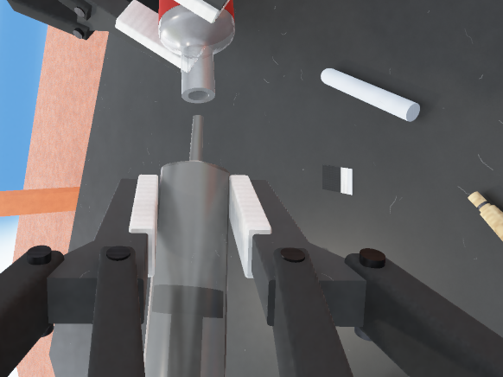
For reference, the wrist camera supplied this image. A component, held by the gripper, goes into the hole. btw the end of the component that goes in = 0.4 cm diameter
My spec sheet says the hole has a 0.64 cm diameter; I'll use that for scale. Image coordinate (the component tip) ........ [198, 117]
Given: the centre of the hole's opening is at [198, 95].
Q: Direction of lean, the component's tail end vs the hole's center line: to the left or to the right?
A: Left
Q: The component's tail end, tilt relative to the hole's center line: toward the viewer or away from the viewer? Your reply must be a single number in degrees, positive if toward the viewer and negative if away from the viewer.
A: -2
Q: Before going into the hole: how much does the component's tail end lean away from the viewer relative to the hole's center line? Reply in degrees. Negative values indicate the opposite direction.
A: 2
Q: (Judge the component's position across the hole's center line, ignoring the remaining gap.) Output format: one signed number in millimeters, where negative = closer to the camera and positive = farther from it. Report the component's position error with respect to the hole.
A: 4.1
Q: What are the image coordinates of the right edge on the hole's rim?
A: [208, 95]
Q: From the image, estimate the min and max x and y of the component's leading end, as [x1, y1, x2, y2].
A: [193, 114, 203, 119]
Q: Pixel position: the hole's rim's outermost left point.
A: [187, 95]
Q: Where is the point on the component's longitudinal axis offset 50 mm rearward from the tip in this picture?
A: [188, 294]
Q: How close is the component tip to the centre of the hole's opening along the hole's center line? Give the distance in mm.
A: 5.3 mm
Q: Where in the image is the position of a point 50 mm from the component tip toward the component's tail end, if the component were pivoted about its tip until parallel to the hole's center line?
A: [203, 294]
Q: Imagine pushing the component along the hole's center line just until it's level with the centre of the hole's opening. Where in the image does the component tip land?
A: [197, 101]
